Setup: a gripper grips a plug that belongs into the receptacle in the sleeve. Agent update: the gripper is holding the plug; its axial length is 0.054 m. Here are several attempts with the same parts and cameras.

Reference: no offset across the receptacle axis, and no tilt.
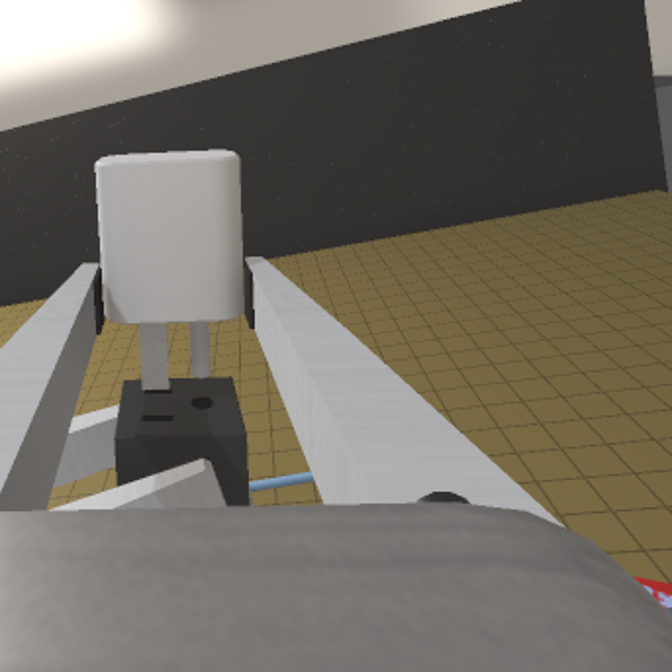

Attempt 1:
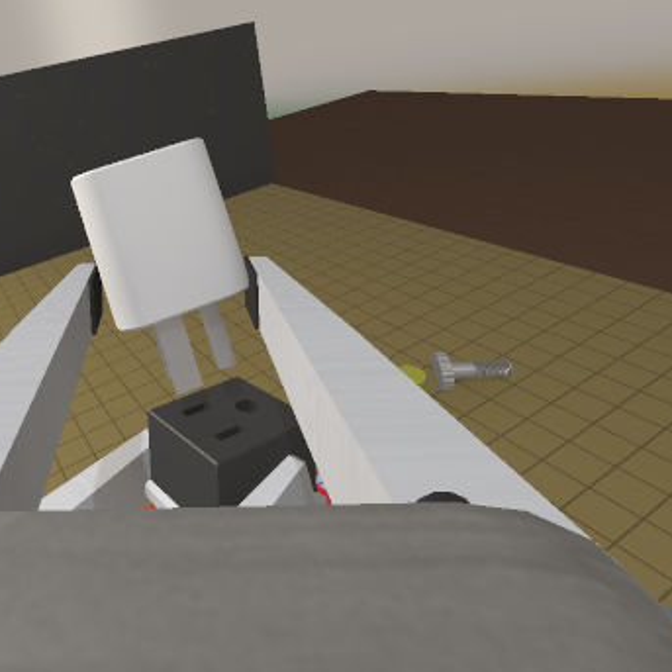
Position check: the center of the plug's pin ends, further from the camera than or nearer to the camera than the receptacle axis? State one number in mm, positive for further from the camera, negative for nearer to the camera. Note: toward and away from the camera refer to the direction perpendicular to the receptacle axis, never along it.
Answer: -1.4

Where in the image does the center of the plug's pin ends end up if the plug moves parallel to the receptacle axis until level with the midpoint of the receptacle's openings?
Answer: (207, 416)

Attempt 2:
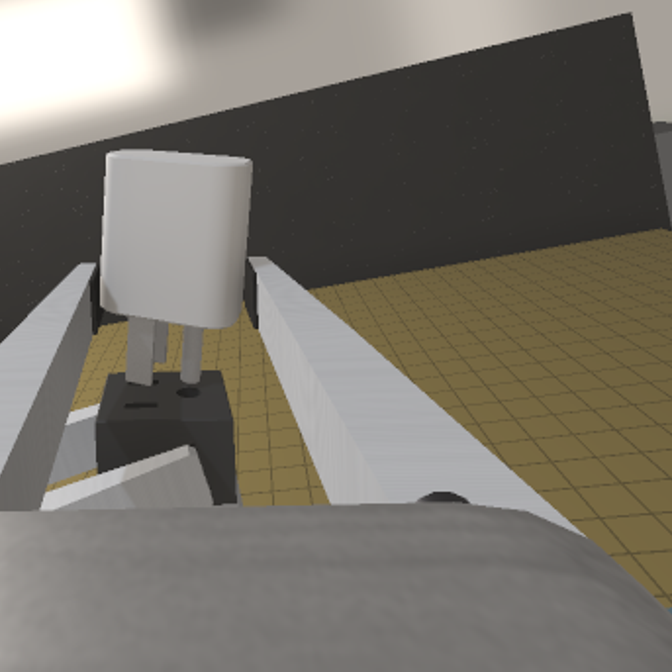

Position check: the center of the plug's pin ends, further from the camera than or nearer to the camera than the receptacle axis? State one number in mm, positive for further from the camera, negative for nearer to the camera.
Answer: +4.8

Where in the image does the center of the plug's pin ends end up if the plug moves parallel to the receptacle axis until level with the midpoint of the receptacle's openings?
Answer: (166, 384)

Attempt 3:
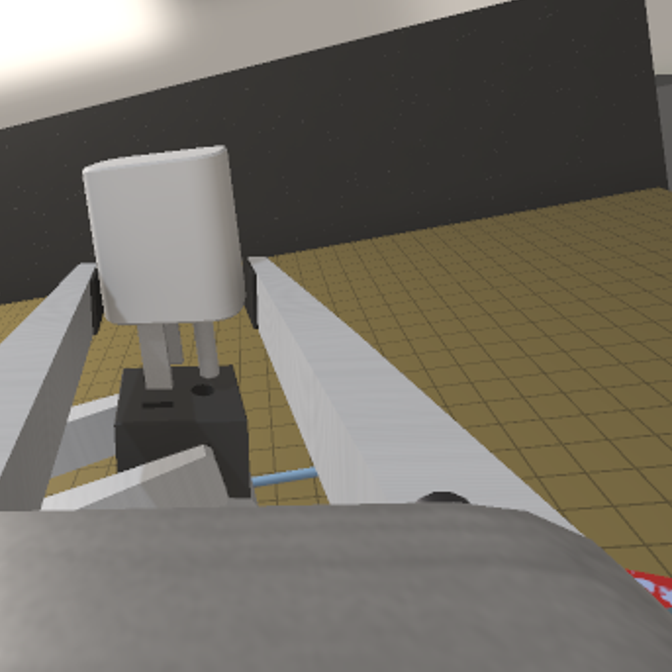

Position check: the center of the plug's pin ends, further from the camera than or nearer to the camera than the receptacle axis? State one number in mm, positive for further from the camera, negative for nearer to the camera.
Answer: +0.5

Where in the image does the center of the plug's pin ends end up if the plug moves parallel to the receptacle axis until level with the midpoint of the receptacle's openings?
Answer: (187, 389)

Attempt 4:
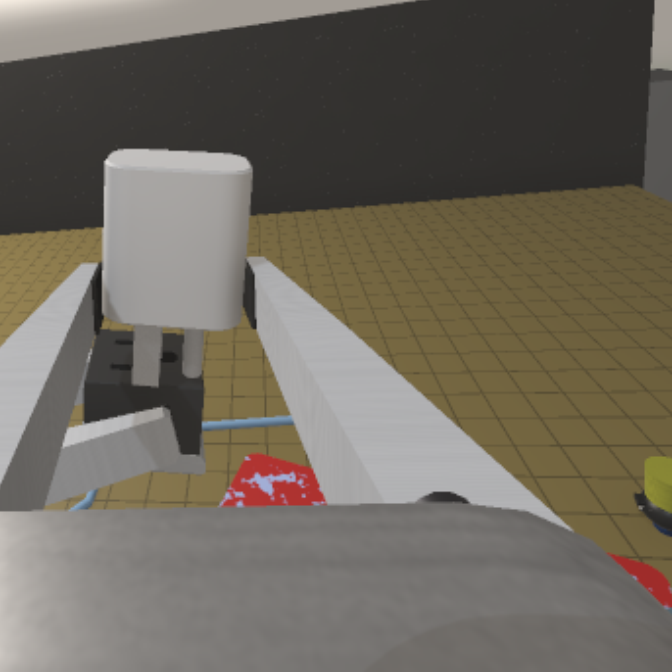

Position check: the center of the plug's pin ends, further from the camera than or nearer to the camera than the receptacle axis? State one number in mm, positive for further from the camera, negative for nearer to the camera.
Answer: -10.3

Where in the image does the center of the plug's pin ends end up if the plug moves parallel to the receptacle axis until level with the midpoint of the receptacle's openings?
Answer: (167, 378)

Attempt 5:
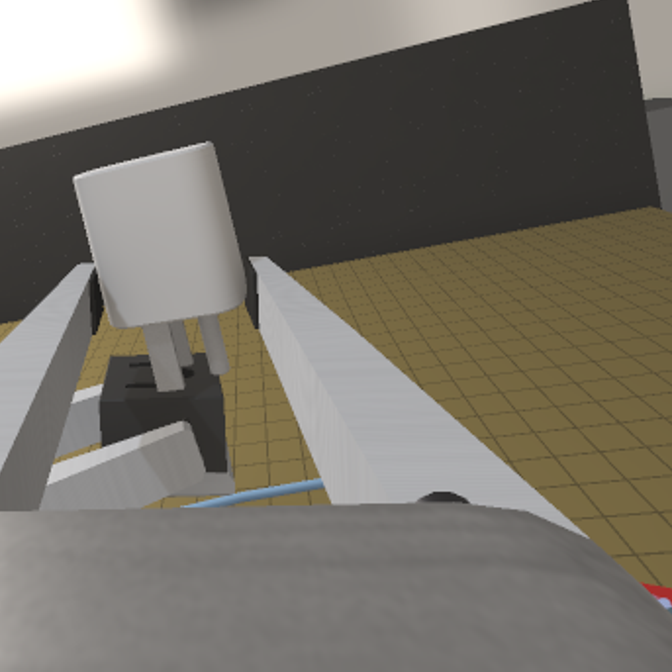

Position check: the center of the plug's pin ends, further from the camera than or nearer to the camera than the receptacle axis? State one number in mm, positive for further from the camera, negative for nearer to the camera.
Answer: -9.0

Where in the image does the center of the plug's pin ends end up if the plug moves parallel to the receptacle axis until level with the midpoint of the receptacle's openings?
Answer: (197, 388)

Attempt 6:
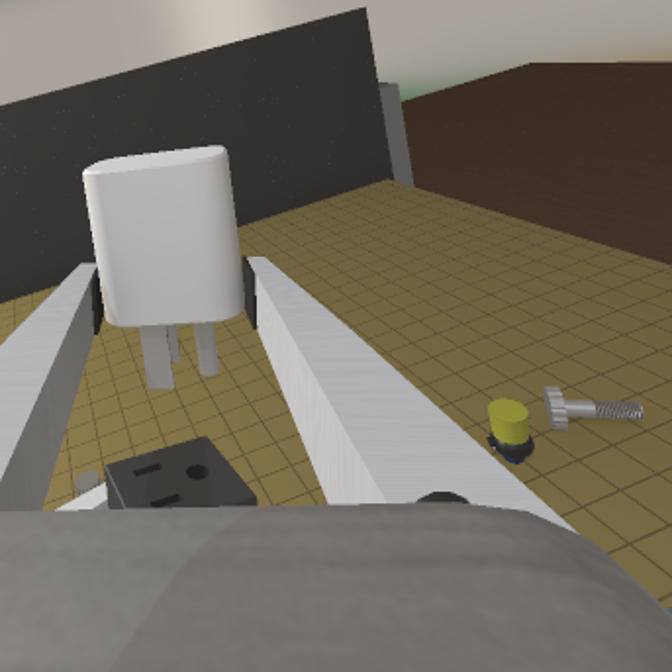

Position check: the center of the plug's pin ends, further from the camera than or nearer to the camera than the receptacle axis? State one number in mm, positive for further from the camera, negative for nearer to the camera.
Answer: +2.2

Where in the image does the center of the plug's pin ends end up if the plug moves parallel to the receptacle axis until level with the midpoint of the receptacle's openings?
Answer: (194, 471)

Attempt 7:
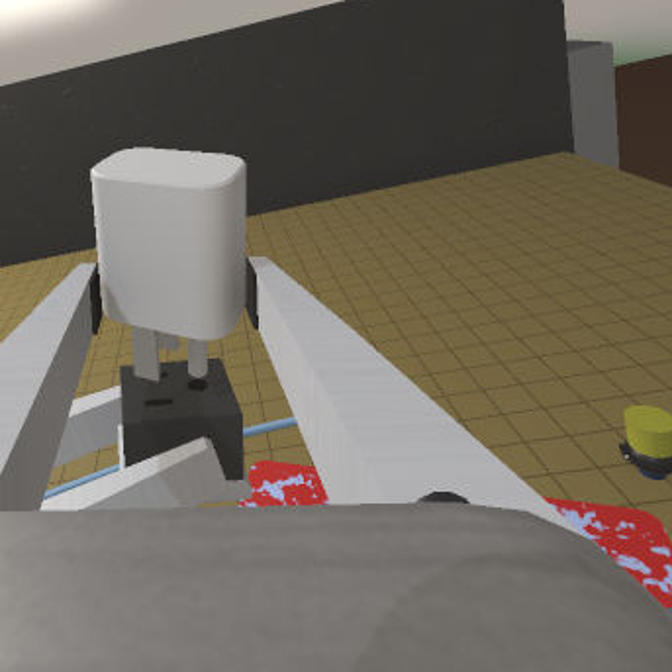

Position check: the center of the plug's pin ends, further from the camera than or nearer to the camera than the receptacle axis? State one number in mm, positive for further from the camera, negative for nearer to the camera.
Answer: -6.0

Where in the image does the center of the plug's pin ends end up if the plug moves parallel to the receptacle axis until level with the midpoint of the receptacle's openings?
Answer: (177, 400)
